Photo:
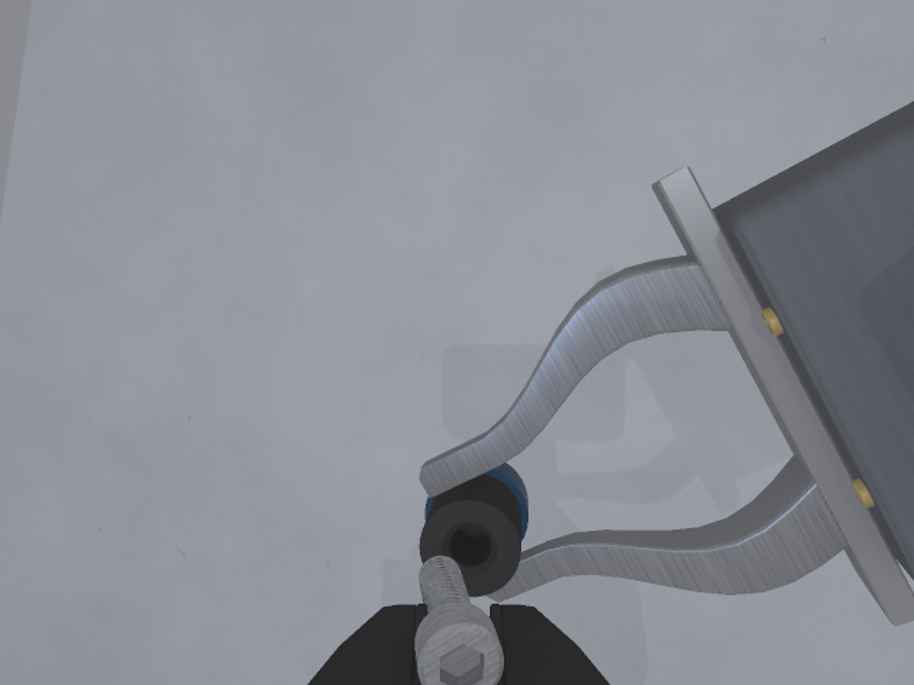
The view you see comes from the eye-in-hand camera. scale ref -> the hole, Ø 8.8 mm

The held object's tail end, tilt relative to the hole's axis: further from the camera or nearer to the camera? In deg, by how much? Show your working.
Leading end at (439, 575)
30 mm back along its center line: (461, 666)
If it were straight, that would be at (412, 674)
The difference has a component of 16.6 px nearer to the camera
At about 6.47 px/mm, that's 16.6 / 6.47 = 2.6 mm
Its tail end leans asin(2.6 / 30) = 5° that way, so its leading end points further from the camera
Answer: 5° nearer
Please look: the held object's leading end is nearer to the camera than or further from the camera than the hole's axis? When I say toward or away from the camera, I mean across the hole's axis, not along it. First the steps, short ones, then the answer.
Leading end at (439, 575), hole at (469, 549)
Gap along the axis ≈ 15.3 mm
Pushed straight in, it lands at (449, 540)
Its miss has a component of 3.3 px nearer to the camera
Scale that way ≈ 4.58 px/mm
Offset = 3.3 / 4.58 = 0.7 mm
Answer: nearer
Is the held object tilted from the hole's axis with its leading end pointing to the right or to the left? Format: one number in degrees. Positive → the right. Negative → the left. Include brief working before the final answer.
Leading end at (439, 575)
30 mm back along its center line: (461, 666)
If it were straight, that would be at (412, 674)
The difference has a component of 45.9 px to the right
At about 7.09 px/mm, that's 45.9 / 7.09 = 6.5 mm
Its tail end leans asin(6.5 / 30) = 13° that way, so its leading end points to the left
Answer: -13
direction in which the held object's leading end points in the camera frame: [-0.13, -0.10, 0.99]
